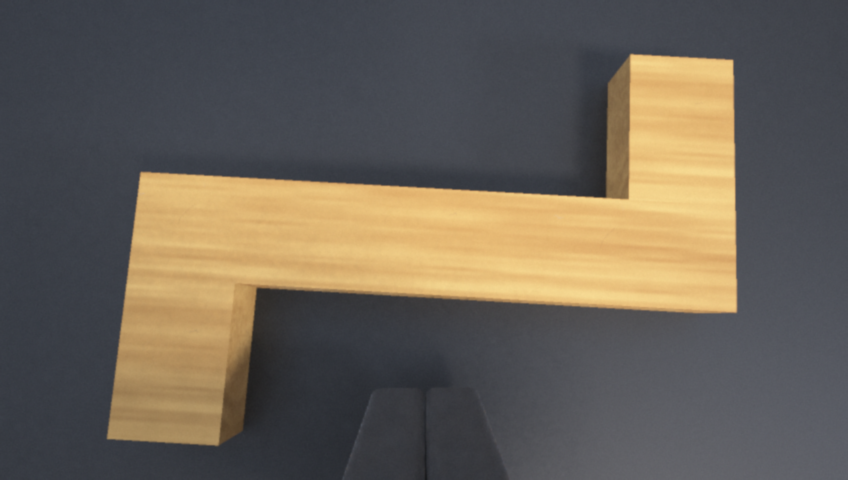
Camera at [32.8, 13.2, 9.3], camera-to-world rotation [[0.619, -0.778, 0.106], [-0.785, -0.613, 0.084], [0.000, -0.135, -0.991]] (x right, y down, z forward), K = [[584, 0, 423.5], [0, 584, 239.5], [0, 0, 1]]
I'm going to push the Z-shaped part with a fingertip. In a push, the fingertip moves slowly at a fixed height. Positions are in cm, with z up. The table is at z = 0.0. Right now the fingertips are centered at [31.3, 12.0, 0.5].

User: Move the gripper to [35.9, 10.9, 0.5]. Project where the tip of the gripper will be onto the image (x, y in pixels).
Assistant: [667, 250]

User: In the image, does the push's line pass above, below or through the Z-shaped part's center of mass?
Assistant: Below it

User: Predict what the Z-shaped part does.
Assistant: It slides, and turns counterclockwise by about 15° (seen from above).

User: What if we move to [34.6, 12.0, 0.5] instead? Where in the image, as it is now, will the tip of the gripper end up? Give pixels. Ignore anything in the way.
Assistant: [557, 275]

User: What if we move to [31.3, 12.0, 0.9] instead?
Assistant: [425, 456]
